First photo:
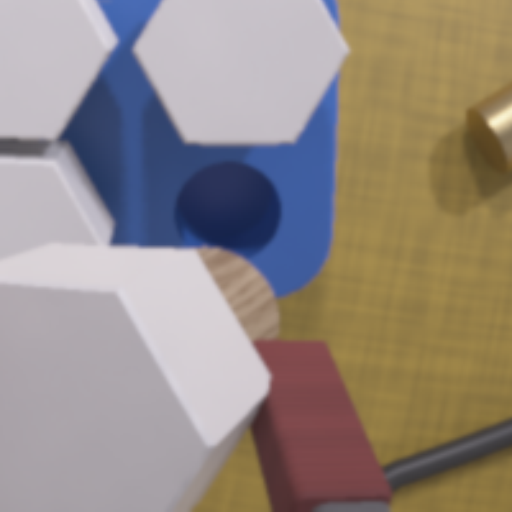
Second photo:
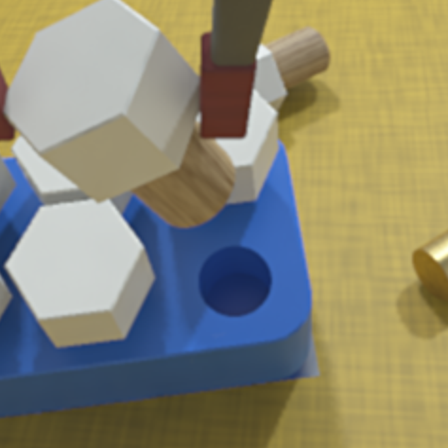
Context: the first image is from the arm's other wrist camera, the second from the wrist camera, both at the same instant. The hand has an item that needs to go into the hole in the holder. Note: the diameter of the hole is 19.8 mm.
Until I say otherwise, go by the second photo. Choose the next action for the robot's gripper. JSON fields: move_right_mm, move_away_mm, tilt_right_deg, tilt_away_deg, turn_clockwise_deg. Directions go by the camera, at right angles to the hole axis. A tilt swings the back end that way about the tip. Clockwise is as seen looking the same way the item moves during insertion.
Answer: {"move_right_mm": 4.5, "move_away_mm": 0.5, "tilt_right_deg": 21, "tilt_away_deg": -6, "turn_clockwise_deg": 0}
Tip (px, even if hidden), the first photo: (212, 314)
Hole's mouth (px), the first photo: (228, 212)
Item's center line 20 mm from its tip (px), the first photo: (153, 354)
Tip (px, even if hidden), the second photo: (198, 188)
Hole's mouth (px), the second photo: (234, 280)
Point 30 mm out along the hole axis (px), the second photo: (226, 231)
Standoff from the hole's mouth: 54 mm
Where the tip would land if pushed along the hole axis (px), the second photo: (218, 285)
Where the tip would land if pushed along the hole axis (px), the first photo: (203, 217)

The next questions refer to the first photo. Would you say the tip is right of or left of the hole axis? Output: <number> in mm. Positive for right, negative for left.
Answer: -4
